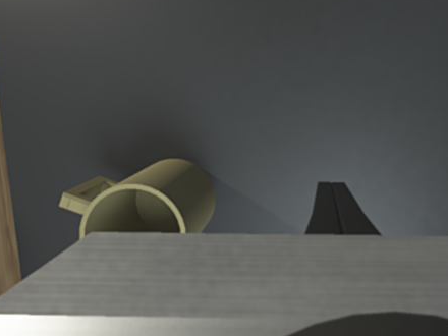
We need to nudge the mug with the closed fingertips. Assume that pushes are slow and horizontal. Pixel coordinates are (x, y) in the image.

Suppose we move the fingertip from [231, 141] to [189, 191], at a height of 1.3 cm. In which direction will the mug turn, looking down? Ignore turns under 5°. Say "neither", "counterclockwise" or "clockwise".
clockwise
